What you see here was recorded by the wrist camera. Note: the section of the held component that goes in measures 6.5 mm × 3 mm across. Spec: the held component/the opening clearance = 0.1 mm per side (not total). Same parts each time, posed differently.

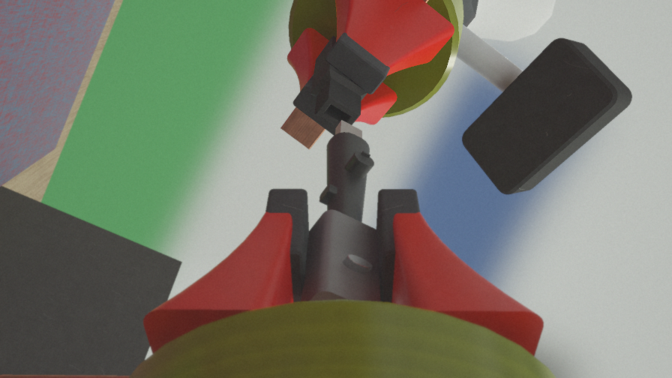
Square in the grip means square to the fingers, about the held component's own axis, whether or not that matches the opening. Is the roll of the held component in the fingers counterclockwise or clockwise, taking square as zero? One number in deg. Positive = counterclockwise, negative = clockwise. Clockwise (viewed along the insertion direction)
-31

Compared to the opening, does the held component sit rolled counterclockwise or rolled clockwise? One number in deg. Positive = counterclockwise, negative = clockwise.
3

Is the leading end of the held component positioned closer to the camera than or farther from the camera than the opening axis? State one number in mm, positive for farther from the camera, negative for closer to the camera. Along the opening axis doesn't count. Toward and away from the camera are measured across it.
-2.6

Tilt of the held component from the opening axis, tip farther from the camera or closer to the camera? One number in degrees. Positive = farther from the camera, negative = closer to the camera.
0
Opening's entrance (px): (337, 114)
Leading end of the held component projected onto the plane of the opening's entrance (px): (350, 107)

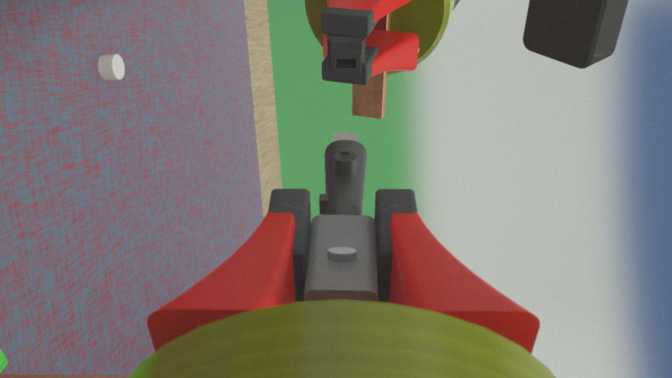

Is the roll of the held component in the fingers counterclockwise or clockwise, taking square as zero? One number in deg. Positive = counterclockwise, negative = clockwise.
0

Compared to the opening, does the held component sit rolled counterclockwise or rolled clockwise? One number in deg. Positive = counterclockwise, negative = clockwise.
0

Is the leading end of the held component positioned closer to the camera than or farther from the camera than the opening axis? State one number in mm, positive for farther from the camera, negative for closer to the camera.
-2.1

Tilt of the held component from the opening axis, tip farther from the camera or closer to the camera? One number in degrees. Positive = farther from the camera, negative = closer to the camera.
0
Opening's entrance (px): (345, 64)
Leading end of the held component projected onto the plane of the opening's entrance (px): (348, 58)

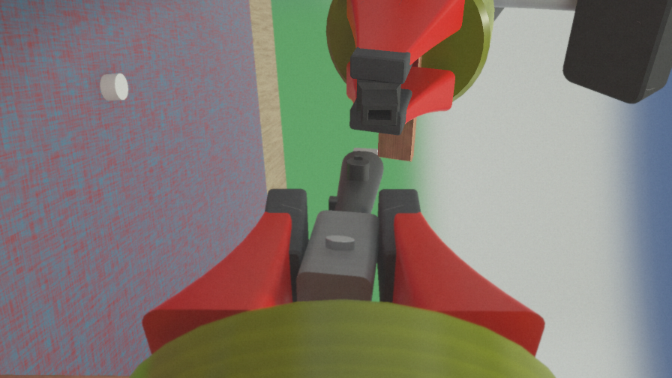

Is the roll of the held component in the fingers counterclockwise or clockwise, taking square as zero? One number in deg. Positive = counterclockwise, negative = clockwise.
-1

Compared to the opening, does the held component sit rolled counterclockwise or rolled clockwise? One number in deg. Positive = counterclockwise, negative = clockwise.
0

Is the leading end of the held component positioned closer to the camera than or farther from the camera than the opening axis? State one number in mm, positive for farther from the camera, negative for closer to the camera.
-0.3

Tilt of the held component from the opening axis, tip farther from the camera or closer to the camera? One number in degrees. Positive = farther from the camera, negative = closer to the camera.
7
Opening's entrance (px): (379, 115)
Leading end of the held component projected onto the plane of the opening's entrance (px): (365, 115)

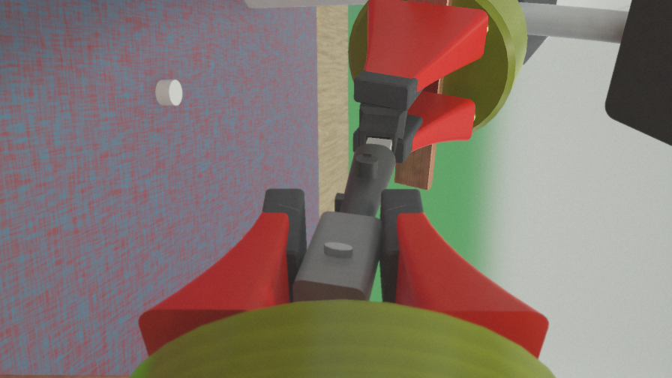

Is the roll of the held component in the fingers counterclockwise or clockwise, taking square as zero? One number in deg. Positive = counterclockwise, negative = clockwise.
0

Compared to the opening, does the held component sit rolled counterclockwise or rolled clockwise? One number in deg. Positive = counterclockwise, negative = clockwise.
0

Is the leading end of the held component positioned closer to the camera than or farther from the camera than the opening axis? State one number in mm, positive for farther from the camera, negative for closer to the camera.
-6.2
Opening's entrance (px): (376, 142)
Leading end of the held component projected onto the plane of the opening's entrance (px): (384, 124)

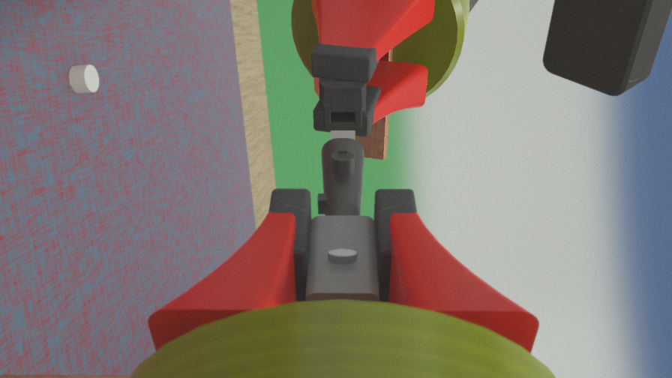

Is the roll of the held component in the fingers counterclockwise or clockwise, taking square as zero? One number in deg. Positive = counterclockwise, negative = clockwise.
0

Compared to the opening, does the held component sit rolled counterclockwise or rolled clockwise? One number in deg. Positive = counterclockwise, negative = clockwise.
0

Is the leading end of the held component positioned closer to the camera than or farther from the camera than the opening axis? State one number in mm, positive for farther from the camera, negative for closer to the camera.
0.0

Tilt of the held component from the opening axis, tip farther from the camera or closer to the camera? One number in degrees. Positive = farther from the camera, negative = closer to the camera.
0
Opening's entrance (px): (342, 117)
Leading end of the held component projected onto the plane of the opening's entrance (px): (342, 117)

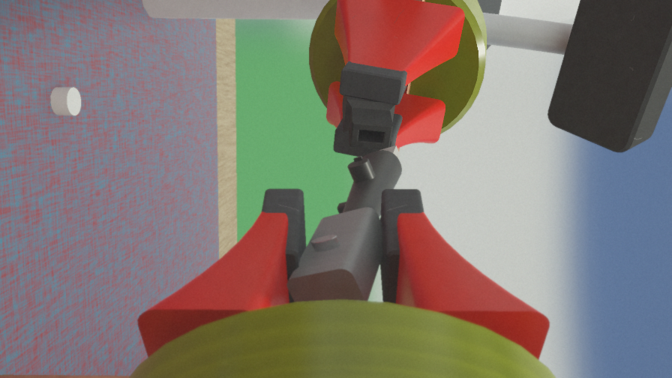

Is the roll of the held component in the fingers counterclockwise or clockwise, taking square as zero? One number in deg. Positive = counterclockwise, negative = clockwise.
23

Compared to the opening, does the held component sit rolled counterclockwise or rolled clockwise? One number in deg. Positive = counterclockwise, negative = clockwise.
29

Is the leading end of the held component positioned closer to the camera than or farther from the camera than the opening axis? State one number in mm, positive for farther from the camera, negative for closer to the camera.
4.8

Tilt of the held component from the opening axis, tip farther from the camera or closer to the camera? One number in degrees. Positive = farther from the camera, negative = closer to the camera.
4
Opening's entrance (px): (371, 136)
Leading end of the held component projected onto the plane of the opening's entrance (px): (386, 150)

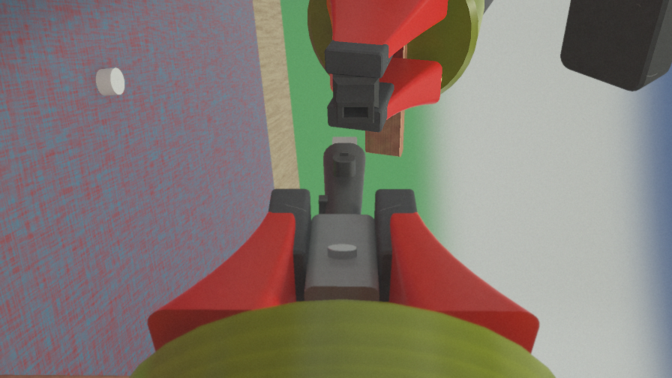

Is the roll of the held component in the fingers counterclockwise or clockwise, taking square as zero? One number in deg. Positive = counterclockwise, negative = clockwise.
0

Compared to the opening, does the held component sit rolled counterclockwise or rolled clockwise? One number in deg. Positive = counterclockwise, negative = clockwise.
-2

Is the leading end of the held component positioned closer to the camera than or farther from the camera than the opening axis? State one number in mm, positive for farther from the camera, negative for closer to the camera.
1.7

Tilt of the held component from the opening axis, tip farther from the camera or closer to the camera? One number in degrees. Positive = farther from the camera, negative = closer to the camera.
3
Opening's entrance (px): (355, 112)
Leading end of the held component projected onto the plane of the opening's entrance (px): (346, 117)

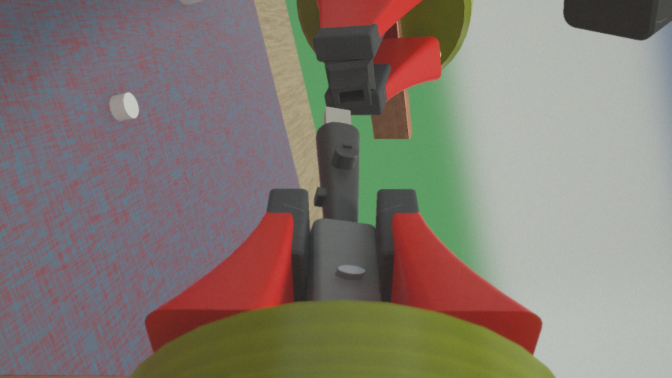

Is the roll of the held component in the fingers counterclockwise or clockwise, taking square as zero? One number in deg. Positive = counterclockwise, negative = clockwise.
-13

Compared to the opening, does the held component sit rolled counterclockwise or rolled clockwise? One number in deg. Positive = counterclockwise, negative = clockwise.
-22

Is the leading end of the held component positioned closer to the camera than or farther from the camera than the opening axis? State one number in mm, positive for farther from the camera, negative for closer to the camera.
-2.4

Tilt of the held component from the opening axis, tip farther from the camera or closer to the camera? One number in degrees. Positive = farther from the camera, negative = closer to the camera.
-11
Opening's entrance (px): (351, 97)
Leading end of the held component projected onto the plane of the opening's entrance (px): (337, 89)
